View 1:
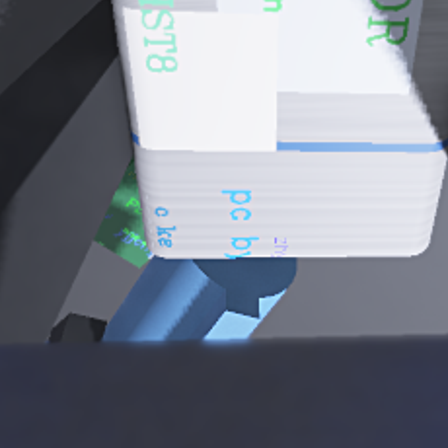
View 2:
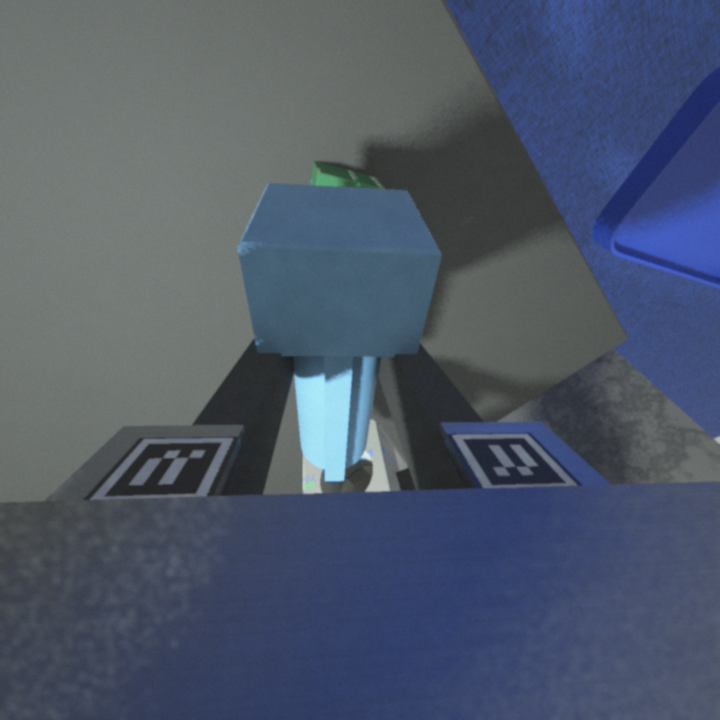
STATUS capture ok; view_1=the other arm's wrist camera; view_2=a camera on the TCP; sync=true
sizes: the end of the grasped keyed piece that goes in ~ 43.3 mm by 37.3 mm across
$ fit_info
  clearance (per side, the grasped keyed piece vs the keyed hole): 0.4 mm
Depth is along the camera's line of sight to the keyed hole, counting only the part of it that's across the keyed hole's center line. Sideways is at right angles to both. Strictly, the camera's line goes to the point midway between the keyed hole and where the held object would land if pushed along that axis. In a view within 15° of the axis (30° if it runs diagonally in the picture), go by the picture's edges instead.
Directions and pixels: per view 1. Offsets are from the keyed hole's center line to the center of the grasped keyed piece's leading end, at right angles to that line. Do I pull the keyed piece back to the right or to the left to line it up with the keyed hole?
right
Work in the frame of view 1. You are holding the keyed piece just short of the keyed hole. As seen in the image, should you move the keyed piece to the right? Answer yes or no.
Yes
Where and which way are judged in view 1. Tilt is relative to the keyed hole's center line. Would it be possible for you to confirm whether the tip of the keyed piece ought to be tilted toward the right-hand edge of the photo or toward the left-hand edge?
It ought to be tilted toward the left-hand edge.
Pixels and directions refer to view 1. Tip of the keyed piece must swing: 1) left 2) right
1
